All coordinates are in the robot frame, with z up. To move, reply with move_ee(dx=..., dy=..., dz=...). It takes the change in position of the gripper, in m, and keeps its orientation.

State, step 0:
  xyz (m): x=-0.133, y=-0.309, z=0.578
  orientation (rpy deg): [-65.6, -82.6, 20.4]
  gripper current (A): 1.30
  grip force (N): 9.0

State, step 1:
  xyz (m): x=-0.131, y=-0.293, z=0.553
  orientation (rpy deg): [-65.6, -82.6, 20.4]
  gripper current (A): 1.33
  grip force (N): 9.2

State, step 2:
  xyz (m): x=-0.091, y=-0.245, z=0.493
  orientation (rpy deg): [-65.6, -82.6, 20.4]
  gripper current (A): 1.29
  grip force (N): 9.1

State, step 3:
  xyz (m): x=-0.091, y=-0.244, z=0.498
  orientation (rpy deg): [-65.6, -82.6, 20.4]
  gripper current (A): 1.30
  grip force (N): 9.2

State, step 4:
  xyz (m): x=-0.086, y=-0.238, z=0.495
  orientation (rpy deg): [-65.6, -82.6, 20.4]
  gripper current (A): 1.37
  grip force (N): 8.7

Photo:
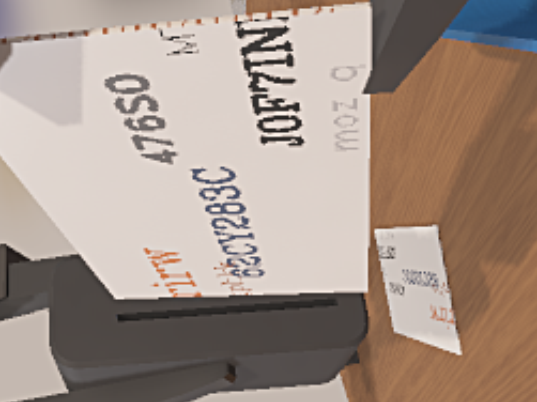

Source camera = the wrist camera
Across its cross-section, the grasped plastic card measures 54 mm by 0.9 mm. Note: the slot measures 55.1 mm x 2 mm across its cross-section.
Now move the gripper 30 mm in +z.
move_ee(dx=0.000, dy=0.000, dz=0.030)
